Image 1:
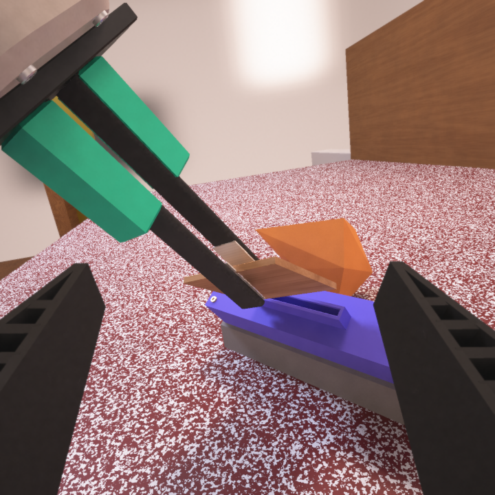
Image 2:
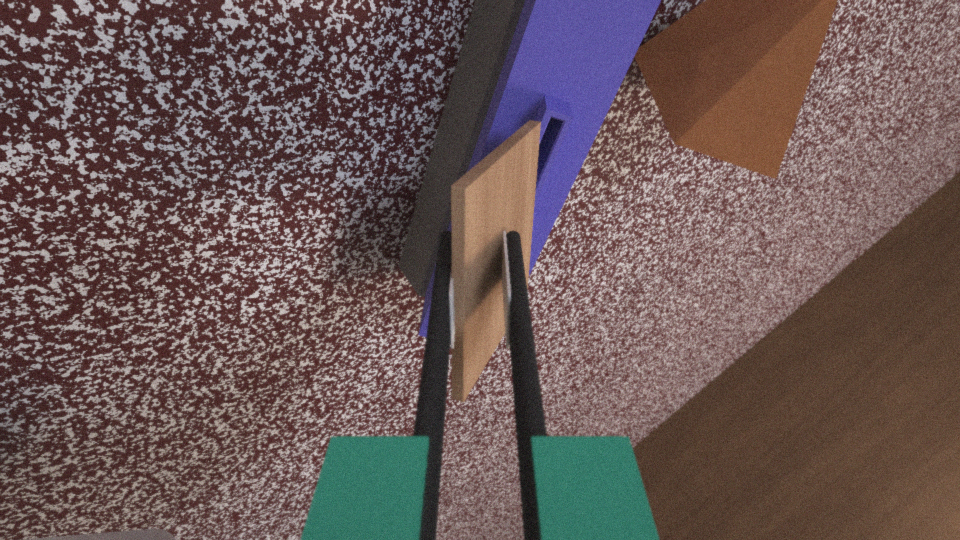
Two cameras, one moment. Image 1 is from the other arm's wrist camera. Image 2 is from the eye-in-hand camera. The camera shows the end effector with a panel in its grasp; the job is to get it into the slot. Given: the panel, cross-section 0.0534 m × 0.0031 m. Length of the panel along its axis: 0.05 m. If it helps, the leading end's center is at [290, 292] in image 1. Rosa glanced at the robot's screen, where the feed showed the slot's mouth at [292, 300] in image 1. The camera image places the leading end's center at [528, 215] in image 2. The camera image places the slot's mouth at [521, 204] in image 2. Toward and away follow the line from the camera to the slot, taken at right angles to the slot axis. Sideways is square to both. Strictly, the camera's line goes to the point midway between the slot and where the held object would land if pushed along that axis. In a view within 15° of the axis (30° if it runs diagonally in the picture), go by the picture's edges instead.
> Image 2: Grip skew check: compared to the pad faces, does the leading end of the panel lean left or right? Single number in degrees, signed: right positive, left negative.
21

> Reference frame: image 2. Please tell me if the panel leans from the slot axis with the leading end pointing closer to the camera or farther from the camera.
Farther

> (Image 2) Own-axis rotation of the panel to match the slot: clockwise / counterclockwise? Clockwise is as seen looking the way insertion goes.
Clockwise

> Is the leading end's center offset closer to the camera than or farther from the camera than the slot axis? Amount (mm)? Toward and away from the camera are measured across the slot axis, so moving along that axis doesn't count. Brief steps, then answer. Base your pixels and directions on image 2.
Image 2: leading end at [528, 215], slot at [521, 204]
Image 1: leading end at [290, 292], slot at [292, 300]
Let g be the gap along the axis, d the offset away from image 2's camera, and s the offset to the right in image 2
s ≈ 1.9 mm
In image 2 it looks 3.1 mm out along the axis: 0.51 g + 0.86 d - 0.01 s = 3.1
In image 1 it looks 4.0 mm out along the axis: 0.64 g - 0.47 d + 0.61 s = 4.0
Solving: g = 4.9 mm, d = 0.7 mm
So: 0.7 mm farther
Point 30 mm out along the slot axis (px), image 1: [266, 269]
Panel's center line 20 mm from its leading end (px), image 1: [267, 285]
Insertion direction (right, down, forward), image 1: [0.50, 0.60, 0.63]
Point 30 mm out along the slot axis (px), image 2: [523, 267]
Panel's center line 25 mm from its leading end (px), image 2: [498, 253]
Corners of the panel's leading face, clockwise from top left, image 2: [529, 120], [541, 121], [527, 295], [517, 293]
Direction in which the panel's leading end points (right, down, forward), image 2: [0.37, -0.46, 0.81]
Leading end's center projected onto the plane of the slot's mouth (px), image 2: [527, 206]
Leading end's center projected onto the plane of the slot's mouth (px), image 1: [293, 297]
